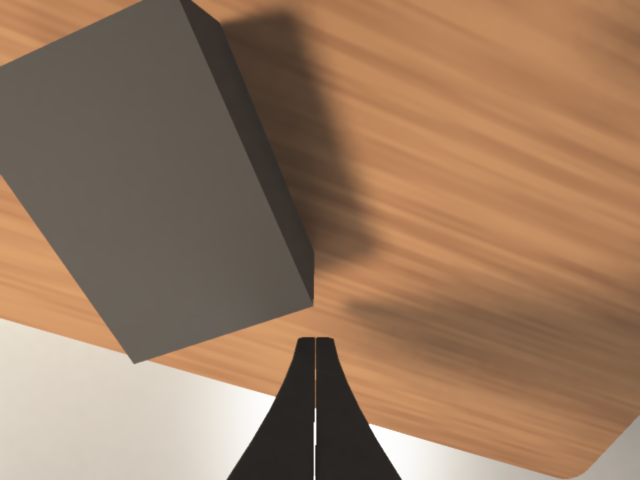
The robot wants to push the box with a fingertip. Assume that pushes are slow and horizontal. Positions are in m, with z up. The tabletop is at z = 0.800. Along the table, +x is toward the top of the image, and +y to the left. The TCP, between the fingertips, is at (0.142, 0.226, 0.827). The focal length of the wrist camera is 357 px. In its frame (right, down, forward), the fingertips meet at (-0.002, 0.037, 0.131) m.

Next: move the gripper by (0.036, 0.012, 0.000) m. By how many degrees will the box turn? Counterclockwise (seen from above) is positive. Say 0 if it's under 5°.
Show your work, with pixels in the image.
The push goes from (315, 341) to (278, 252).
In the image, it goes mostly up.
The center of mass is at (176, 193). Projected to the push's height, it's at (168, 199).
The push's line passes right of the center of mass.
Pushing up, right of the center of mass, turns it counterclockwise.
Answer: 9

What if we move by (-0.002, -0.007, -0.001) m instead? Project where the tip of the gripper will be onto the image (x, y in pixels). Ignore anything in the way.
(334, 343)
